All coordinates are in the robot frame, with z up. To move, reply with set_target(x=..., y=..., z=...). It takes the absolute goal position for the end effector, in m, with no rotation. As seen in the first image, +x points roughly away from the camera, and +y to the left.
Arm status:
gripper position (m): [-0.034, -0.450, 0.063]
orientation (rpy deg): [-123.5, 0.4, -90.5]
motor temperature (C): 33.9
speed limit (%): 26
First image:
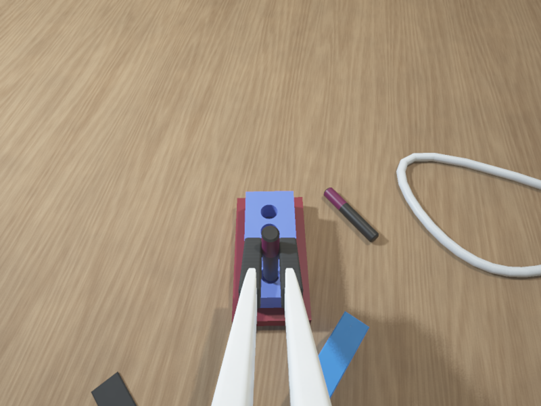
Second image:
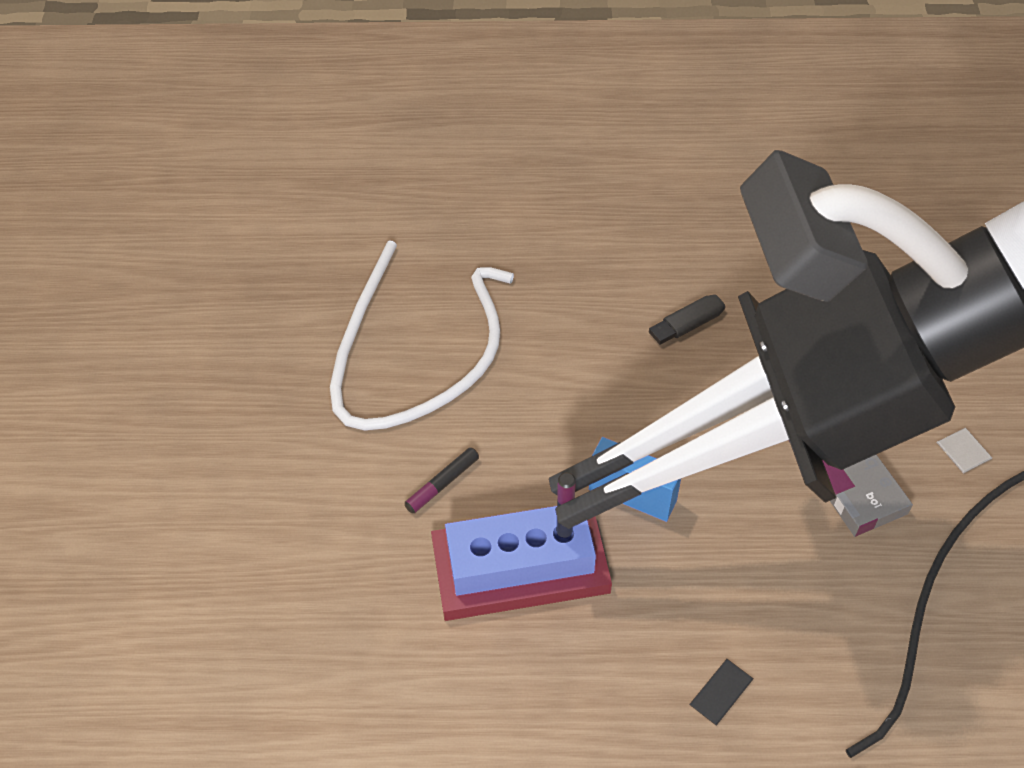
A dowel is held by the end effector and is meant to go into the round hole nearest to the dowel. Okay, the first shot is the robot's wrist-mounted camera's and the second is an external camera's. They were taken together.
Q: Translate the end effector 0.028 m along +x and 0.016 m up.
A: set_target(x=-0.006, y=-0.450, z=0.079)
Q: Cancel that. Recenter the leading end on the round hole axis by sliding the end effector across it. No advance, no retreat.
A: set_target(x=-0.033, y=-0.450, z=0.063)
